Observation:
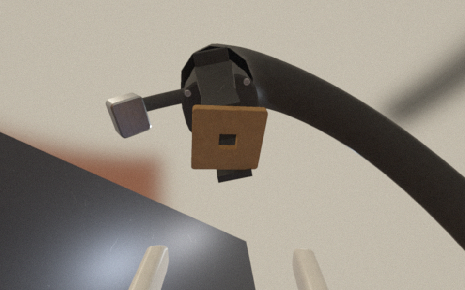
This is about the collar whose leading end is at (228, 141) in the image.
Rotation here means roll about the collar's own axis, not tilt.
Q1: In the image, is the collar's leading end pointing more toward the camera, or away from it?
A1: Toward
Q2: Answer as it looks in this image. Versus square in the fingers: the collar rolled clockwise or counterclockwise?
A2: Clockwise
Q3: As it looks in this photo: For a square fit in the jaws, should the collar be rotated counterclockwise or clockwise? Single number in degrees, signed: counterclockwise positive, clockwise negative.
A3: 14.8
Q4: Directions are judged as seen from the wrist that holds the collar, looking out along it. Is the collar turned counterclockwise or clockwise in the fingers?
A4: Counterclockwise
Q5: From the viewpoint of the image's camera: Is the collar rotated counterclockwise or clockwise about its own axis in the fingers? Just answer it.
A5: Clockwise
